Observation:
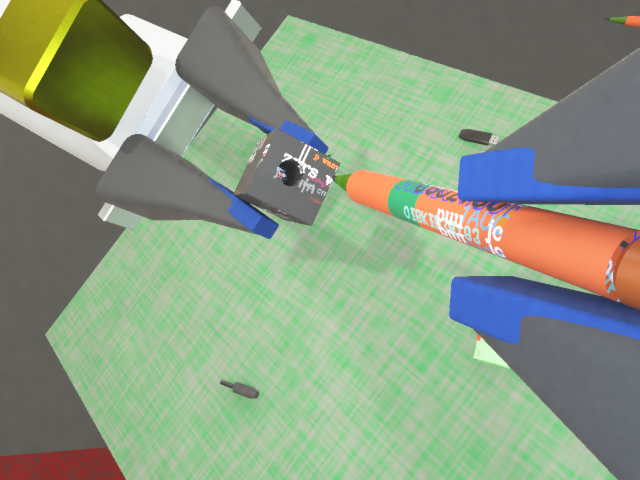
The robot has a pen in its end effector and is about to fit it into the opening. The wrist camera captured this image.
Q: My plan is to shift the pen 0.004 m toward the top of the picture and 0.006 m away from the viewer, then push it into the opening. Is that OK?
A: No. That move goes the wrong way. Tilt the pen's back end 10° toward the top of the picture, pivoting on its leading end. Shift the pen 0.004 m toward the top of the picture and 0.006 m toward the viewer. Then slide it straight in.
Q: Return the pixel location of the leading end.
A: (332, 178)
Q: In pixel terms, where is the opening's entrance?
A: (290, 172)
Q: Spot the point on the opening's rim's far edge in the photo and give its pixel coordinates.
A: (303, 170)
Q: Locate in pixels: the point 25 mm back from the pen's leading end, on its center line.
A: (378, 191)
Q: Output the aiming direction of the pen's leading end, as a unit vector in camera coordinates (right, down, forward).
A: [-0.37, -0.25, 0.90]
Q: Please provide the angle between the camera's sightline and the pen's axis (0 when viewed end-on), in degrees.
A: 24
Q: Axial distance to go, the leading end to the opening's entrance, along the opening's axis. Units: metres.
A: Hard to tell from nearly end-on: about 0.013 to 0.027 m. A look from the side would settle it.
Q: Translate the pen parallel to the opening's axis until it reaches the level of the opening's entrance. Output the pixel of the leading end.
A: (313, 180)
